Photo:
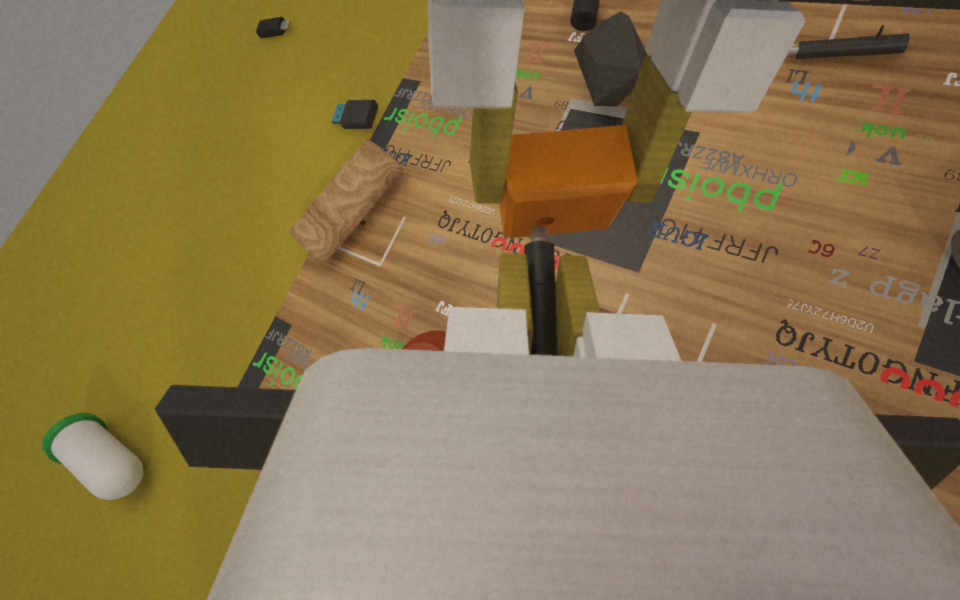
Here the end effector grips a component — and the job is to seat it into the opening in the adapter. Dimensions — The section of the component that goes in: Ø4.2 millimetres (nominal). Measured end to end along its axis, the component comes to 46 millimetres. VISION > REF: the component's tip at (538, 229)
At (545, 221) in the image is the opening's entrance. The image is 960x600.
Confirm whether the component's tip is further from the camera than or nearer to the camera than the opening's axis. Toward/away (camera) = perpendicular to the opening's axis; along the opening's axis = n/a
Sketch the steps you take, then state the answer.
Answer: Tip at (538, 229), opening at (545, 221)
Gap along the axis ≈ 0.3 mm
Pushed straight in, it lands at (538, 227)
Its miss has a component of 5.3 px further from the camera
Scale that way ≈ 1.62 px/mm
Offset = 5.3 / 1.62 = 3.3 mm
Answer: further
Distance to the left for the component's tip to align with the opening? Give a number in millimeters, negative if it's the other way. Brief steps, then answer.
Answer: Tip at (538, 229), opening at (545, 221)
Gap along the axis ≈ 0.3 mm
Pushed straight in, it lands at (538, 227)
Its miss has a component of 7.3 px to the left
Scale that way ≈ 4.1 px/mm
Offset = 7.3 / 4.1 = 1.8 mm
Answer: -1.8
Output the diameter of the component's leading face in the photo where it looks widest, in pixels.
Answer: 17
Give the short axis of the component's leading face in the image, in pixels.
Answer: 6
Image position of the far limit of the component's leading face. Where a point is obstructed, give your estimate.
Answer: (539, 232)
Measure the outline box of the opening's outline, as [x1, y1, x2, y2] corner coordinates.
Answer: [535, 217, 554, 225]
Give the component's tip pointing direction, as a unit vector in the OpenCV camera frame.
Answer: [0.01, -0.97, 0.24]
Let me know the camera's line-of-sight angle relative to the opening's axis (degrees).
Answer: 66
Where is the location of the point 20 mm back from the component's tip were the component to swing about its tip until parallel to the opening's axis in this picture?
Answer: (550, 305)
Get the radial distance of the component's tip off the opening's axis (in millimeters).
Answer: 3.7
